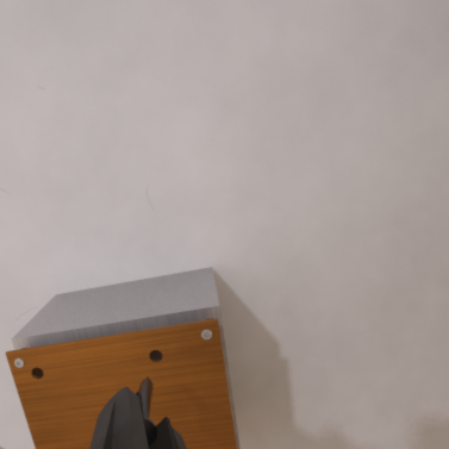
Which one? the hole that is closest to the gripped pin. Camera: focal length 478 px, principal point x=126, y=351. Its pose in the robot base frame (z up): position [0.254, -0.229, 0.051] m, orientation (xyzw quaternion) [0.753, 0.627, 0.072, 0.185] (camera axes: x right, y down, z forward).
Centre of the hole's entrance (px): x=155, y=356
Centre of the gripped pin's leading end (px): x=147, y=377
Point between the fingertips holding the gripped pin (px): x=139, y=419
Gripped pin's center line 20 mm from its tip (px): x=144, y=401
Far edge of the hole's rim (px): x=154, y=362
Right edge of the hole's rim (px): x=162, y=357
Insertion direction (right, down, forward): [0.12, -0.37, 0.92]
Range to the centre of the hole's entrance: 20.9 cm
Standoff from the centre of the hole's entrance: 27 mm
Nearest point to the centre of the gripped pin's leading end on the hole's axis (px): x=151, y=382
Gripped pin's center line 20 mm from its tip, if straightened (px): x=143, y=401
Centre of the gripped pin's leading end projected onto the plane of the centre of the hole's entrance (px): x=152, y=351
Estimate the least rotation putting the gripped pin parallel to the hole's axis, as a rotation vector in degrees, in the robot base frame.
[1, 0, 0]
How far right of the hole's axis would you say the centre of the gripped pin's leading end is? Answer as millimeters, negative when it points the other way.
-2
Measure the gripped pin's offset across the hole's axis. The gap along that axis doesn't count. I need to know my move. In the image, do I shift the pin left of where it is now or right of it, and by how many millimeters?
Right of it, 2 mm
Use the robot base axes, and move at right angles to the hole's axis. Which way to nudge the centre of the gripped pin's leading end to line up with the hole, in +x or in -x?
+x
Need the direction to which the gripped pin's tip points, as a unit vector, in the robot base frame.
[0.00, -0.02, -1.00]
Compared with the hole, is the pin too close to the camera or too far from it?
Too close
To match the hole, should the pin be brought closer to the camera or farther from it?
Farther
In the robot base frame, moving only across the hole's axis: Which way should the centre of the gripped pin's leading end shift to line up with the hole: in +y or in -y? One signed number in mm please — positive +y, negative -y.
1
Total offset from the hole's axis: 2 mm
